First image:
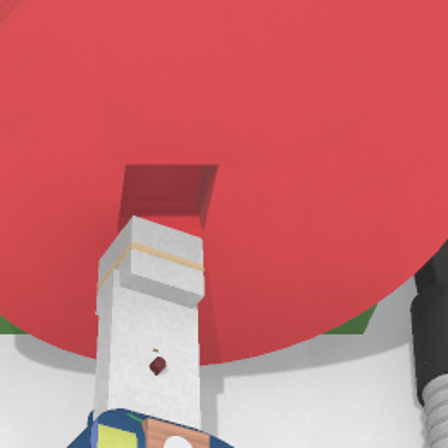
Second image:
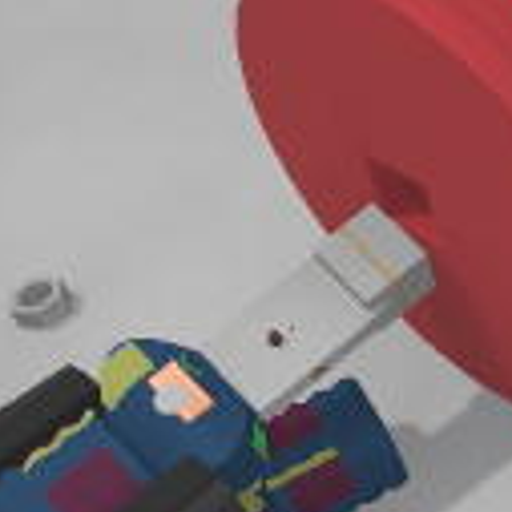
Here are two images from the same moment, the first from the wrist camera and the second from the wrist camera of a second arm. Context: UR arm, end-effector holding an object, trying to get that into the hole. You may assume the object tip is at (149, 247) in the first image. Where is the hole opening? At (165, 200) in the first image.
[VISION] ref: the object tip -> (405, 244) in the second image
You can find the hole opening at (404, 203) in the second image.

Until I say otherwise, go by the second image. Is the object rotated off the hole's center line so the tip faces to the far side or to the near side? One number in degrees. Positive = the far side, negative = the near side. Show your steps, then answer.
If it were straight, the object would be seen about 69° from end-on
It's seen about 79° from end-on
Its rear end leans 79 - 69 = 10° to the far side, so its tip points to the near side
Answer: -10
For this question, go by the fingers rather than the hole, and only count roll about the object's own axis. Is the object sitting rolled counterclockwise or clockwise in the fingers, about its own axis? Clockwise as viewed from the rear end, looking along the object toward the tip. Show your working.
Across its tip, its midline runs from (380, 220) to (430, 268)
Square in the fingers, that would run from (383, 227) to (427, 261)
So it's rolled about 20° clockwise
Answer: clockwise
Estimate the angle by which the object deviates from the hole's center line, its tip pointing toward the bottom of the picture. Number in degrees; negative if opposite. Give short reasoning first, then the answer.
Tip at (405, 244)
50 mm back along its center line: (138, 460)
If it were straight, that would be at (136, 454)
The difference has a component of 6.5 px toward the bottom of the picture
At about 7.13 px/mm, that's 6.5 / 7.13 = 0.9 mm
Its rear end leans asin(0.9 / 50) = 1° that way, so its tip points toward the top of the picture
Answer: -1
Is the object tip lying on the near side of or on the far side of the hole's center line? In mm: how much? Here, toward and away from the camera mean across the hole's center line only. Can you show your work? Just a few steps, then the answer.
The second image: tip at (405, 244), hole at (404, 203)
The first image: tip at (149, 247), hole at (165, 200)
Let g be the gap along the axis, d the offset away from the second image's camera, and s the offset downward in the second image
s ≈ 5.2 mm
In the second image it looks 4.1 mm out along the axis: 0.93 g + 0.37 d = 4.1
In the first image it looks -4.0 mm across the axis (right is positive): -0.88 d + 0.47 s = -4.0
Solving: g = 1.5 mm, d = 7.3 mm
Answer: 7.3 mm to the far side
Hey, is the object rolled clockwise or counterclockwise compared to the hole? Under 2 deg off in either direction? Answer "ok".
clockwise
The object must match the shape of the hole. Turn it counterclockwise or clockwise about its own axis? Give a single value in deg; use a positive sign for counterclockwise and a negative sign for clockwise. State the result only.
20
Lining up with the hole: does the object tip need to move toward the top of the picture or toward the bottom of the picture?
up
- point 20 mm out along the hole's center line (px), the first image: (183, 291)
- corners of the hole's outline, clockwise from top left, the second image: (361, 152), (423, 186), (446, 253), (386, 218)
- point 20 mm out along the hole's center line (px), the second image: (302, 280)
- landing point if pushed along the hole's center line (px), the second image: (412, 239)
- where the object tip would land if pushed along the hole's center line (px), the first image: (148, 241)
